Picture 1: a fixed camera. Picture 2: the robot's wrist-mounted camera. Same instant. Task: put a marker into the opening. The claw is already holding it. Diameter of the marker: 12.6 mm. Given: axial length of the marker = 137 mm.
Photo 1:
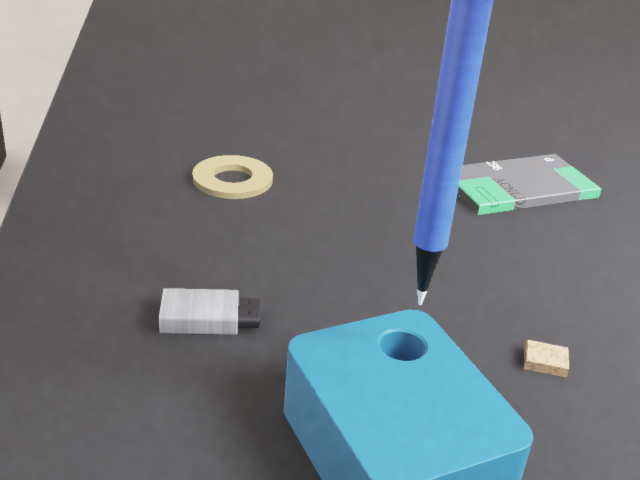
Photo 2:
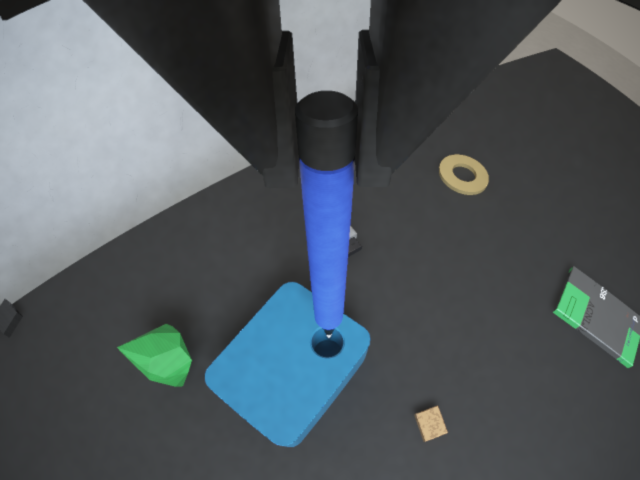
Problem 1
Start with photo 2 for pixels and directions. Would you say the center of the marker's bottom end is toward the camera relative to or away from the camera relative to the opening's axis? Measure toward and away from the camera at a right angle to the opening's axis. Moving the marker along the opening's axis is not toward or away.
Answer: Toward
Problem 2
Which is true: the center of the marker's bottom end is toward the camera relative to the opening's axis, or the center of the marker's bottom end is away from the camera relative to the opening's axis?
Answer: Toward
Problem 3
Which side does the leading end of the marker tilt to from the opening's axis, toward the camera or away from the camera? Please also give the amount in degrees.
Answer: 0 deg
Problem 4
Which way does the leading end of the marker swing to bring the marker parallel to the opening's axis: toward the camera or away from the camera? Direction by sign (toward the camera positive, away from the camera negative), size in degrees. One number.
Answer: 0
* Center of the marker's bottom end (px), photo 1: (419, 303)
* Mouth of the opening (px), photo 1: (402, 344)
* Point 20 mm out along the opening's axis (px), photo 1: (409, 303)
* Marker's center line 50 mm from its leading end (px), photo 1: (439, 190)
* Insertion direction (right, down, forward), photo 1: [-0.07, 0.84, 0.53]
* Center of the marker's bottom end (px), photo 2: (328, 336)
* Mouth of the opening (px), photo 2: (327, 341)
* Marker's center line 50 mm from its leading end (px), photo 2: (328, 295)
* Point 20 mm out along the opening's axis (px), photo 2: (327, 329)
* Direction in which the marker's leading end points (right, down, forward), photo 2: [0.01, 0.55, 0.83]
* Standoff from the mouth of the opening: 21.1 mm
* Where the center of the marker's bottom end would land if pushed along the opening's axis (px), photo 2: (329, 348)
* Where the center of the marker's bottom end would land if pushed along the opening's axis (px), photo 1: (412, 346)
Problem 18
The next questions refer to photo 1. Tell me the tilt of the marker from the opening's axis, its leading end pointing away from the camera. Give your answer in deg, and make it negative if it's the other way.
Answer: 0
